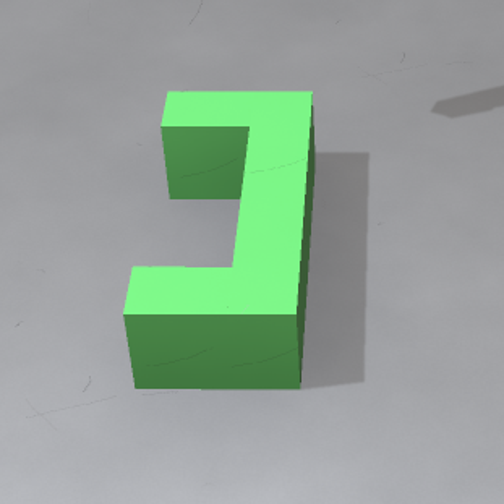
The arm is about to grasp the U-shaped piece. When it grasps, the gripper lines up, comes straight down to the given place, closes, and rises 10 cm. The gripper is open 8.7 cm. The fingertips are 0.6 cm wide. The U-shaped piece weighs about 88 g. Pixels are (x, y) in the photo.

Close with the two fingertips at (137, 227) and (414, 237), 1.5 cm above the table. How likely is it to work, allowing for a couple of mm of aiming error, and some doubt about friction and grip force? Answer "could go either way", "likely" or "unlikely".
likely
